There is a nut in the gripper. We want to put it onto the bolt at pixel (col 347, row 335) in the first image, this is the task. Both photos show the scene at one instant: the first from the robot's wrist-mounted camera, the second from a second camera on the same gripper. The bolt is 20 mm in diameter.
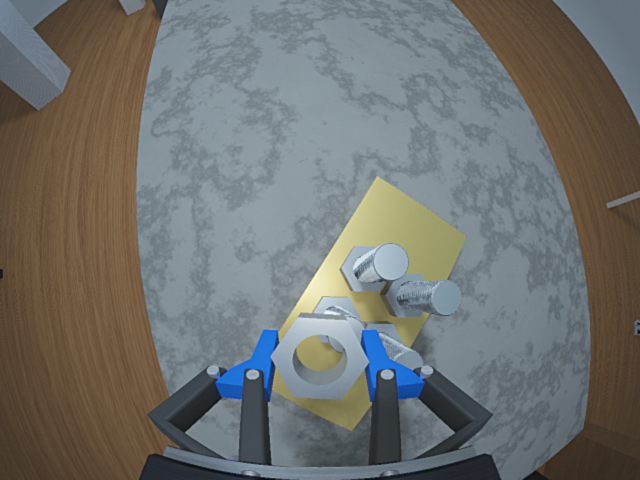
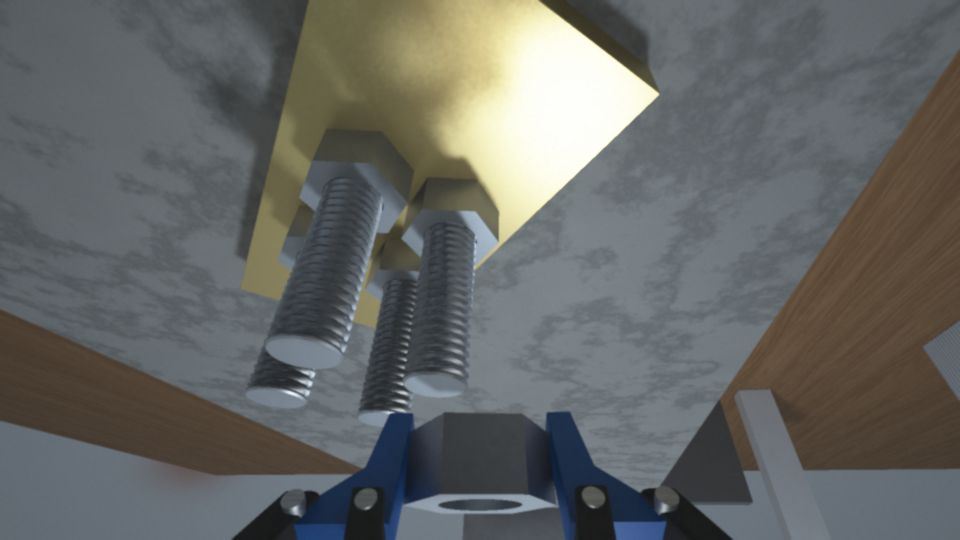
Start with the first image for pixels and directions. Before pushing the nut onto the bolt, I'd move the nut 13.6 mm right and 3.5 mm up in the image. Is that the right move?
Not yet. Tilt the nut's tail end 2° right, pivoting on its leading end. Then make that move, and push it straight on.
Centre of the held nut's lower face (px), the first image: (319, 349)
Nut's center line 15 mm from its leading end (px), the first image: (319, 359)
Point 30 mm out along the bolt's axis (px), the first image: (358, 350)
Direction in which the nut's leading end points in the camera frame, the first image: [0.00, 0.16, 0.99]
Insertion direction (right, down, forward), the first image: [-0.04, 0.17, 0.99]
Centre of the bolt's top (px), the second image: (435, 386)
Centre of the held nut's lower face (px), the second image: (479, 431)
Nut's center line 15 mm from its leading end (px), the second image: (480, 495)
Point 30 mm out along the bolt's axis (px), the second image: (422, 504)
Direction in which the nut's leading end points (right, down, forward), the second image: [-0.01, -0.79, 0.61]
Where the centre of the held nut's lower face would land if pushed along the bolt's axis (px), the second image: (481, 383)
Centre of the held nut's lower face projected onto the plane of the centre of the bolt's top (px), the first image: (318, 342)
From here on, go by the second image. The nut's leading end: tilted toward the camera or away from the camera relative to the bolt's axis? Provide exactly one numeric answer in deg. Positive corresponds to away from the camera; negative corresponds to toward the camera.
1
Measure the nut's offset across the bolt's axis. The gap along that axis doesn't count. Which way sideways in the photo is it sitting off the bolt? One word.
right
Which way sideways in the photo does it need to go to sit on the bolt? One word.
left
